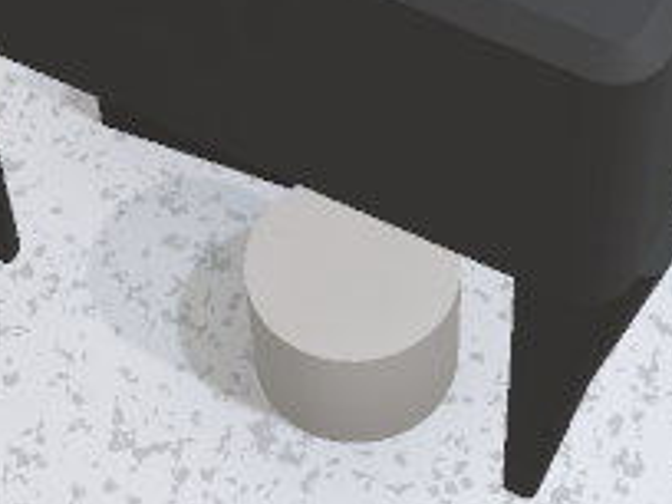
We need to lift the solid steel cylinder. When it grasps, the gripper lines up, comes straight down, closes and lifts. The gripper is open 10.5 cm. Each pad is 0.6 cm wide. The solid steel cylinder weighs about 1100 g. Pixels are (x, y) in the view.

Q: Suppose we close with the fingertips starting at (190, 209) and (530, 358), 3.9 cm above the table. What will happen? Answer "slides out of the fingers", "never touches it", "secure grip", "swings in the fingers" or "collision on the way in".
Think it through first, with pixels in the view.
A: Way in: clear.
The fingers overlap it by 1.2 cm from their tips.
Width at the pads: 5.8 cm
Once gripped, the pads press on it head-on.
Weight: about 1100 g
Center of mass: (354, 309), 0.1 cm horizontally from the middle of where it's gripped
The pads can hold that.
Answer: secure grip
